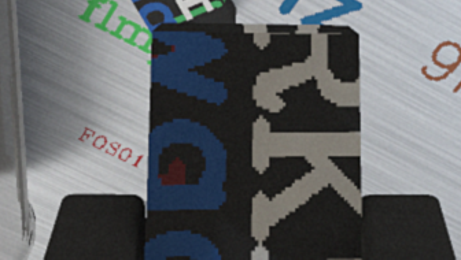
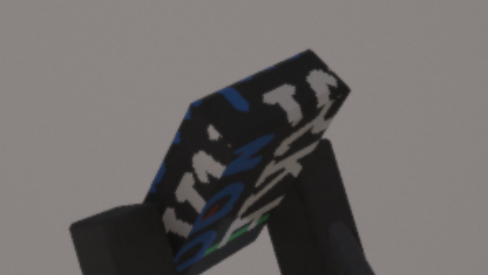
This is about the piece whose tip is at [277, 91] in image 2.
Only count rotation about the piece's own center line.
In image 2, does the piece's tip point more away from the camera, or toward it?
Toward
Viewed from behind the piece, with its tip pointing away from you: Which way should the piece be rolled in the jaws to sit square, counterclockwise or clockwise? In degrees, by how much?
Counterclockwise, 7 degrees
